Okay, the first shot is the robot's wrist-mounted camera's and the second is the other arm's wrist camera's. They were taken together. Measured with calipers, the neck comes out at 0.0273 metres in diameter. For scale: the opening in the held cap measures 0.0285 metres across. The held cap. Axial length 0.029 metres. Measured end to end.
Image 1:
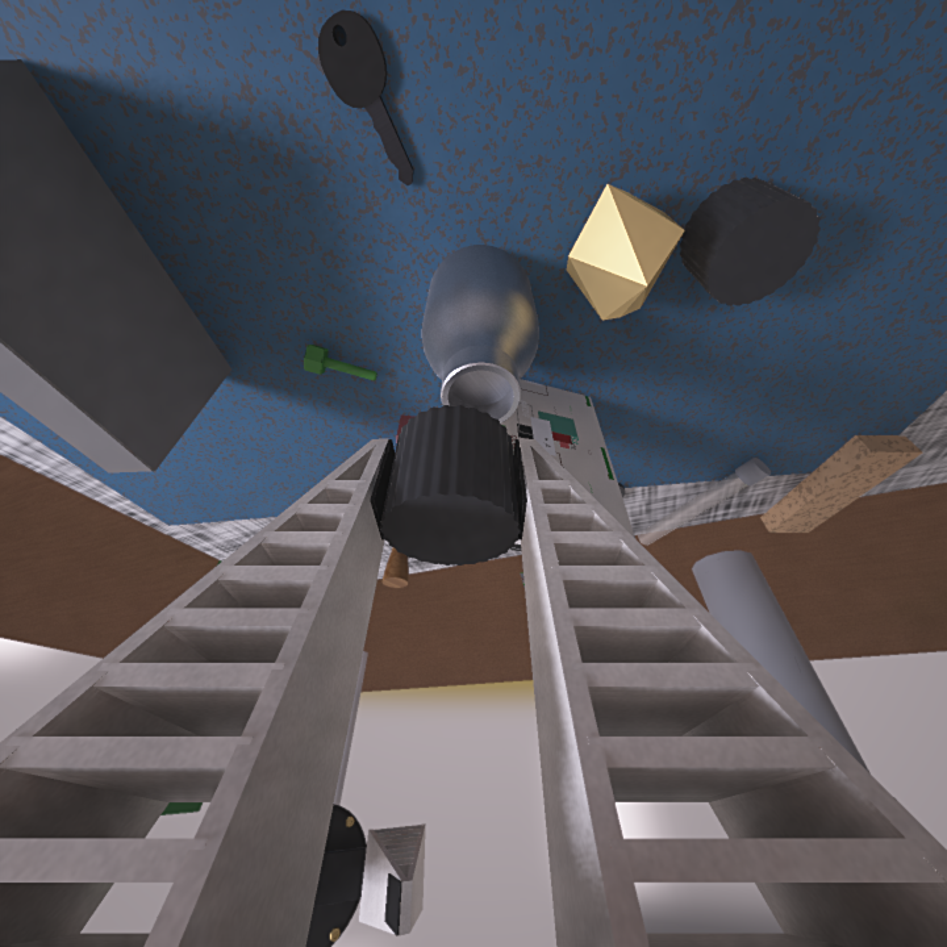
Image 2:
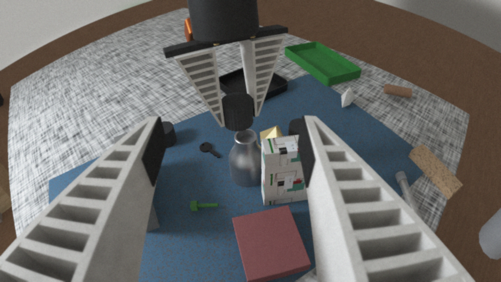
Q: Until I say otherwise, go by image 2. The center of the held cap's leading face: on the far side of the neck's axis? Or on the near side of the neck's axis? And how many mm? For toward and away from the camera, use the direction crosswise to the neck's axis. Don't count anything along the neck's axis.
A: Near side, 2.1 mm

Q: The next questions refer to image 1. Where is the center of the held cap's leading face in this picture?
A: (455, 450)

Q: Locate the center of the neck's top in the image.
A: (480, 398)

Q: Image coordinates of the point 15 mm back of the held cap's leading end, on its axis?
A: (453, 490)

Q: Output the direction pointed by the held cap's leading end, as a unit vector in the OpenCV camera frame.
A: [0.00, -0.77, 0.64]

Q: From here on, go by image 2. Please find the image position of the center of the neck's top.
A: (245, 135)

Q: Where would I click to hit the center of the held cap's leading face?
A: (238, 121)

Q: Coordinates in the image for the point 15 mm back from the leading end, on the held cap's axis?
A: (237, 110)

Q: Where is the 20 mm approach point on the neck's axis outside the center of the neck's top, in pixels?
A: (244, 122)

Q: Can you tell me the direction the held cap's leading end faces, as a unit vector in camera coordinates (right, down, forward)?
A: [0.04, 0.72, 0.69]

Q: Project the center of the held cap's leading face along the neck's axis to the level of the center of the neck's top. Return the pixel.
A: (239, 137)

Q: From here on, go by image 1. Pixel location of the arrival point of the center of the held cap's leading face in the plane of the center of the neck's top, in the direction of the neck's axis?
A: (458, 397)
